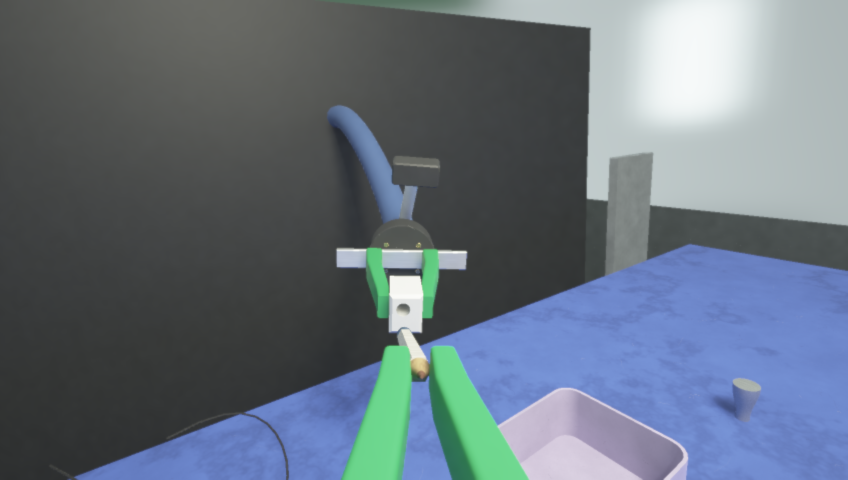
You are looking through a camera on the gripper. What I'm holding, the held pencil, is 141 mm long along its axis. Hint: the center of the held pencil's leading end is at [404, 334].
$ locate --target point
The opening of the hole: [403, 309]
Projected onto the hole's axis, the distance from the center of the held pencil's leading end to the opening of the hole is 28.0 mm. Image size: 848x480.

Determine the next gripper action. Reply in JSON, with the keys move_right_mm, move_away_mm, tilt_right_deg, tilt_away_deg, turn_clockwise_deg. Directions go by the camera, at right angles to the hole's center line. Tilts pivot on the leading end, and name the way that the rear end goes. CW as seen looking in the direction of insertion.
{"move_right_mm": 0.3, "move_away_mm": -4.6, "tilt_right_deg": -2, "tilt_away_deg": 23, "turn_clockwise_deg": 0}
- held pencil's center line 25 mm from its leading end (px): [405, 338]
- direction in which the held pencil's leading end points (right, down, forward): [-0.09, 0.13, 0.99]
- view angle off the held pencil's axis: 6°
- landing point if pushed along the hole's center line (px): [403, 315]
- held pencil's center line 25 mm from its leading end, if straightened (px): [405, 354]
